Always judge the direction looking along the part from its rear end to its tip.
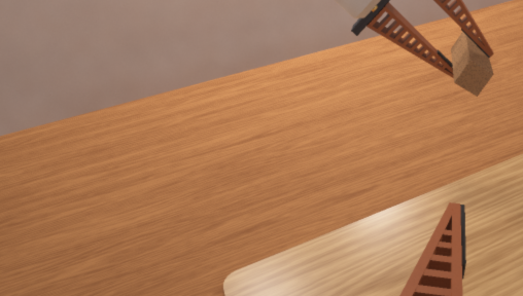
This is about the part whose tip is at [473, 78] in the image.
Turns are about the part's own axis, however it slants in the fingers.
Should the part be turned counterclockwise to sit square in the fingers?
Yes
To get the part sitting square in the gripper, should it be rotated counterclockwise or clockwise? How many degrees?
Counterclockwise, 13°
